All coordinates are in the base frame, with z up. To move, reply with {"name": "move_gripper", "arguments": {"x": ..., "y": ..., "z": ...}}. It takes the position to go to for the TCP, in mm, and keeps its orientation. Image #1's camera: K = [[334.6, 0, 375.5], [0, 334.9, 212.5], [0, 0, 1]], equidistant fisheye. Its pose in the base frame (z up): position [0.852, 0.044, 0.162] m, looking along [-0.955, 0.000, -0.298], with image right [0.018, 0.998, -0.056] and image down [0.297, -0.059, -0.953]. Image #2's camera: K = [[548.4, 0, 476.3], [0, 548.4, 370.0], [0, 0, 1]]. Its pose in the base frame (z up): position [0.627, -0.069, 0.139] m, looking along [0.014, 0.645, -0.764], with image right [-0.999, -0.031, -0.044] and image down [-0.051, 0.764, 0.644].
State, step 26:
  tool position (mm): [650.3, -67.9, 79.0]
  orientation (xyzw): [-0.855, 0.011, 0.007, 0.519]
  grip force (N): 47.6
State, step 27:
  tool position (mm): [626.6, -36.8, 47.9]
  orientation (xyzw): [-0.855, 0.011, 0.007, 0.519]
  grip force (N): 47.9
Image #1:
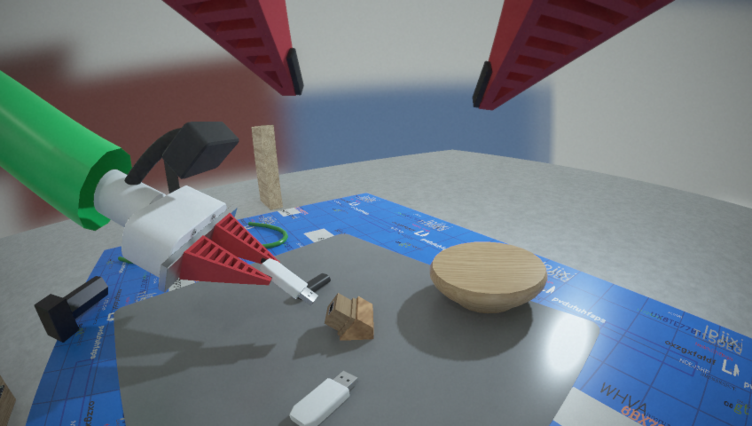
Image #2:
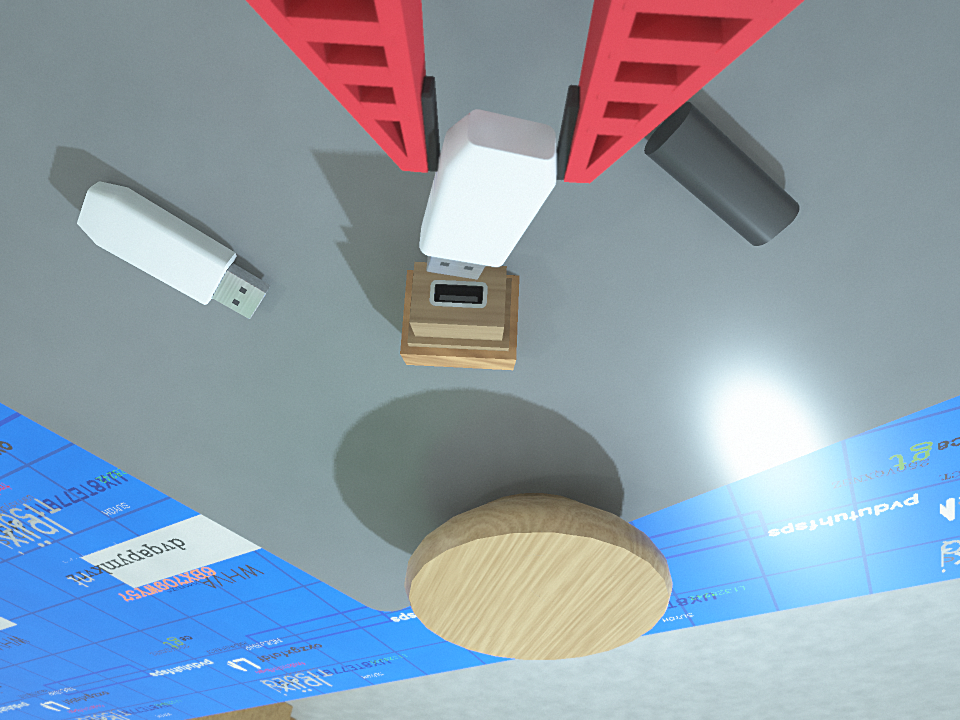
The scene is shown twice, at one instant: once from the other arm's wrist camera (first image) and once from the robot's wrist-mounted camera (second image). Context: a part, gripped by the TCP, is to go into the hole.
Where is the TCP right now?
[626.6, -36.8, 47.9]

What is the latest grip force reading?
47.9 N
